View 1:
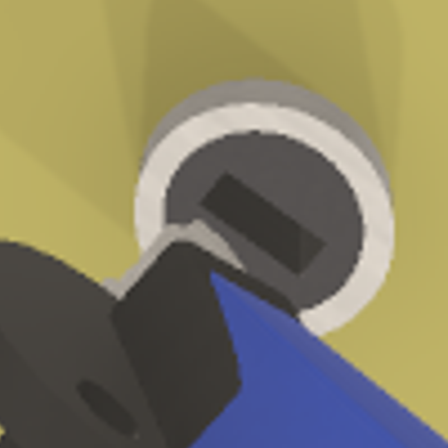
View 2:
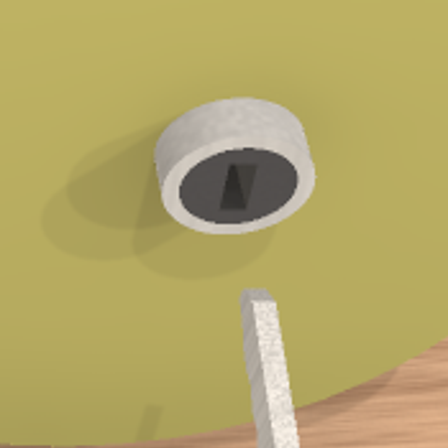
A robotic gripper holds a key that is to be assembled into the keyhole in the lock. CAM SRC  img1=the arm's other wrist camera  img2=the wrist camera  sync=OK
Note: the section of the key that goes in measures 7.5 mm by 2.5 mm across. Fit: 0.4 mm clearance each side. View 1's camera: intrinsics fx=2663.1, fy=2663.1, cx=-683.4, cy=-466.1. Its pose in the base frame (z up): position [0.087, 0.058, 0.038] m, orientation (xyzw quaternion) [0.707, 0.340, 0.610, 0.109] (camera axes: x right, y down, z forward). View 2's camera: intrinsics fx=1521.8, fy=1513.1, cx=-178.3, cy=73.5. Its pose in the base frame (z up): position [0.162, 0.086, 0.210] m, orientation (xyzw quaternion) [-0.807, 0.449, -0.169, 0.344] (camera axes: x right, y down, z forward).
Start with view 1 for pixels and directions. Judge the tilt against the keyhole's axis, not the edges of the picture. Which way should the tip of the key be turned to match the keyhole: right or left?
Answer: Left

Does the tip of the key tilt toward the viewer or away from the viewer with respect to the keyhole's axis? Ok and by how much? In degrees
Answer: Away, 5.4°

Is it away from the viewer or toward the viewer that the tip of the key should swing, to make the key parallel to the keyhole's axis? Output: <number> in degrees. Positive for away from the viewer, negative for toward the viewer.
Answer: -5.4

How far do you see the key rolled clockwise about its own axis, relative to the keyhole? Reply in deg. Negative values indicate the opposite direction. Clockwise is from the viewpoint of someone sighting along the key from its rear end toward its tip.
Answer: 2.0

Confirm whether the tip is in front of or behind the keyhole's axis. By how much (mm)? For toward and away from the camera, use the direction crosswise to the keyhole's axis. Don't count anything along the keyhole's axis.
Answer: In front, 2.2 mm
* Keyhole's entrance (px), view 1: (262, 223)
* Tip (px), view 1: (199, 243)
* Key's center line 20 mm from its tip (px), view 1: (152, 321)
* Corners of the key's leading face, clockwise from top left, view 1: (197, 218), (225, 241), (201, 268), (173, 245)
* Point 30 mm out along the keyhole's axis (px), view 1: (255, 391)
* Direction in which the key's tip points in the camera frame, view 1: [0.44, 0.00, 0.90]
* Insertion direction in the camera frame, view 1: [0.35, -0.10, 0.93]
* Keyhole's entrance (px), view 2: (238, 187)
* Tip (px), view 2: (252, 293)
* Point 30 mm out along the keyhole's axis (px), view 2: (291, 409)
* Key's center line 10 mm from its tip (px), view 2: (265, 375)
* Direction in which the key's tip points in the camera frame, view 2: [0.03, -0.80, 0.60]
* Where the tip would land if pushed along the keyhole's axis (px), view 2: (233, 212)
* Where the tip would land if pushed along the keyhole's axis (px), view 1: (205, 185)
